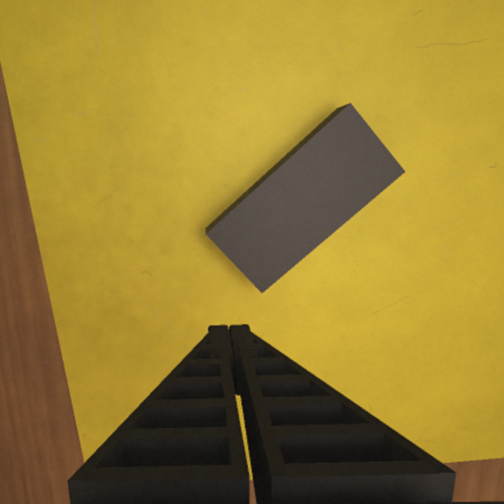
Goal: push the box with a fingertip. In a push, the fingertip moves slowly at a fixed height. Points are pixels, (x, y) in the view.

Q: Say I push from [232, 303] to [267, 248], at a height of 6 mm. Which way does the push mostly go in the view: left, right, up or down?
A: up

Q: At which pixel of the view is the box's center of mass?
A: [299, 201]

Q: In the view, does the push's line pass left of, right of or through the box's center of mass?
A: Through it

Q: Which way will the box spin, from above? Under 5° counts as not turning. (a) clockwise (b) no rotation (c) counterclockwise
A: b
